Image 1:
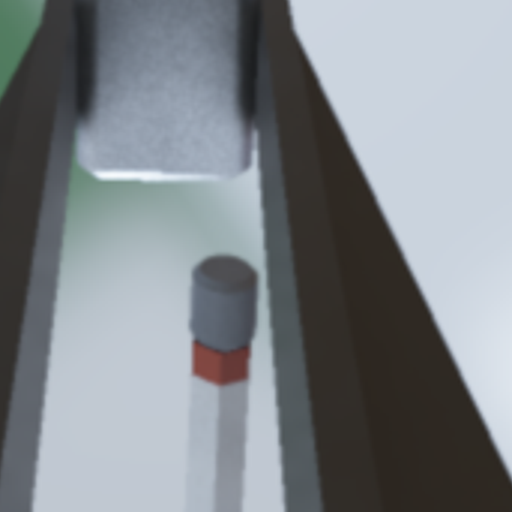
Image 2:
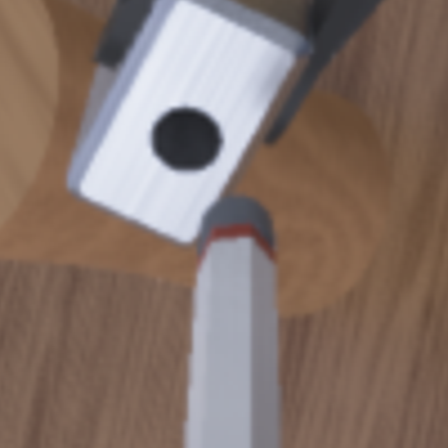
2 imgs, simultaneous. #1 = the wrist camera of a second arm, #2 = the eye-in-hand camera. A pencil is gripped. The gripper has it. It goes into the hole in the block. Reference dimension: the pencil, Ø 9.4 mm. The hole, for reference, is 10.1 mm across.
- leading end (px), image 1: (225, 268)
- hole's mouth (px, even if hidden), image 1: (174, 100)
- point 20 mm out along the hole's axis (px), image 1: (172, 227)
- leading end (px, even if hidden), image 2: (236, 227)
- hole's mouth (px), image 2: (186, 139)
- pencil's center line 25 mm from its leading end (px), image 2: (235, 303)
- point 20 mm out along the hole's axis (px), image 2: (175, 206)
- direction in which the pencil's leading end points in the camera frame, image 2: [0.00, -0.36, 0.93]
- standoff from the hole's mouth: 24 mm
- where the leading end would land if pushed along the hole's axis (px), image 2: (245, 145)
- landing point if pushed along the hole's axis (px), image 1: (231, 114)
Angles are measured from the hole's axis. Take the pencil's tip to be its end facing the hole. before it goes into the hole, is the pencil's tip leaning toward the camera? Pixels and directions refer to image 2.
no
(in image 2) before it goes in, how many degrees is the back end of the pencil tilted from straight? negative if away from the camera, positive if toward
+8°
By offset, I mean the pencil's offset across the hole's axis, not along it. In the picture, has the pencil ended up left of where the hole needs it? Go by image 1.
No
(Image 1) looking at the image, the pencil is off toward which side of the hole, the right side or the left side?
the right side
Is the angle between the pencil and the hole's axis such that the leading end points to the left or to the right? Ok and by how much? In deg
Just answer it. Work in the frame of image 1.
1° right
